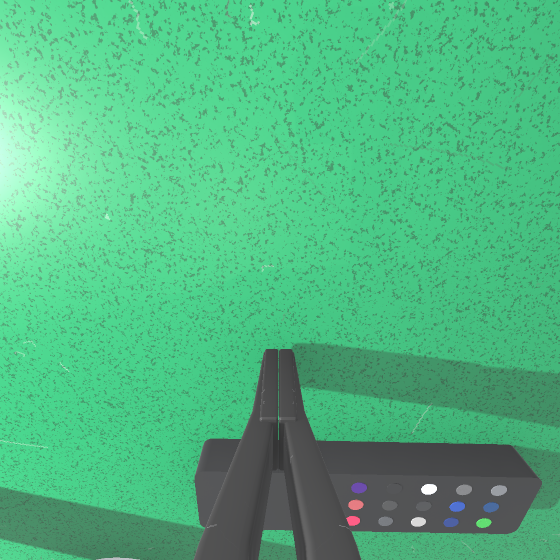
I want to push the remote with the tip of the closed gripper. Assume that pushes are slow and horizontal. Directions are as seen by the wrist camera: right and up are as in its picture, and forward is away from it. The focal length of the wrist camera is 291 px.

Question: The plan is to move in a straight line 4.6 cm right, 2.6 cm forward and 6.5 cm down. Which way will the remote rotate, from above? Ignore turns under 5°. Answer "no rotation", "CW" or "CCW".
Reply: no rotation
